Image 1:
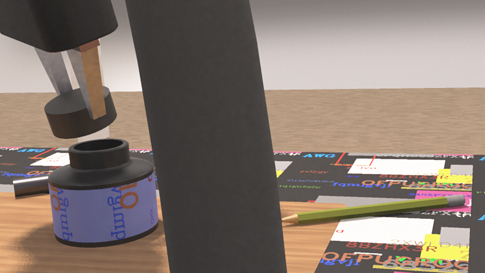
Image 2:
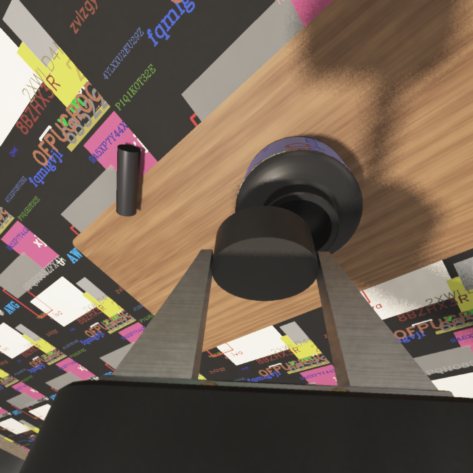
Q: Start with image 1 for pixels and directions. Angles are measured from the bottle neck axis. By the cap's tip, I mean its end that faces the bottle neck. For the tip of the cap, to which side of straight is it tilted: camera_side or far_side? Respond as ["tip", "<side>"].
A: ["tip", "far_side"]

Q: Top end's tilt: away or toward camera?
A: toward

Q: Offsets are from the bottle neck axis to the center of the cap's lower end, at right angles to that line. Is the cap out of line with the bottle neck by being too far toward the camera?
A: No

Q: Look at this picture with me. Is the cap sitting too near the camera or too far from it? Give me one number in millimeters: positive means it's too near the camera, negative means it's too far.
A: -16.9 mm

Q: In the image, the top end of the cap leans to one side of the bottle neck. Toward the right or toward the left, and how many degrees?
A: Toward the left, 11°

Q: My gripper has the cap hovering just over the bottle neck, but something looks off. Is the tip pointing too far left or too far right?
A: Too far right.

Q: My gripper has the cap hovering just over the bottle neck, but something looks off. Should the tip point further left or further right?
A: Further left.

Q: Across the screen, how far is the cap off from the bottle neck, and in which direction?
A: 8.0 mm to the left

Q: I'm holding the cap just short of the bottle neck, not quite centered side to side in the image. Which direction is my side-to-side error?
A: Leftward.
